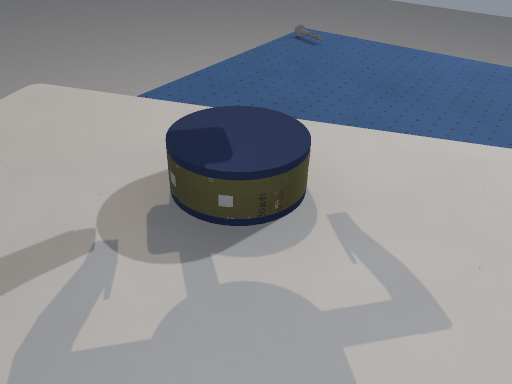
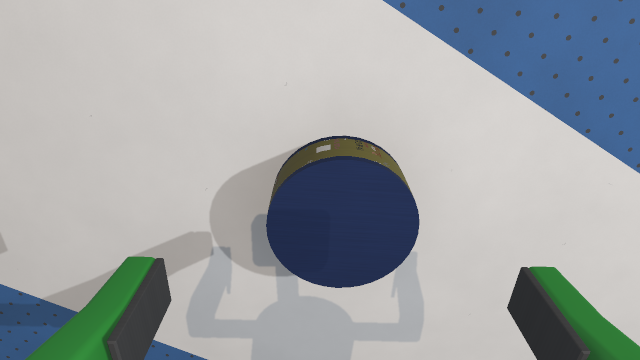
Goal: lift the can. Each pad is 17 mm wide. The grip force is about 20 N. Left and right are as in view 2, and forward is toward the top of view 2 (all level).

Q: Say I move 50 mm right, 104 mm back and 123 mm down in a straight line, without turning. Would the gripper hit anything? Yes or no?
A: Yes
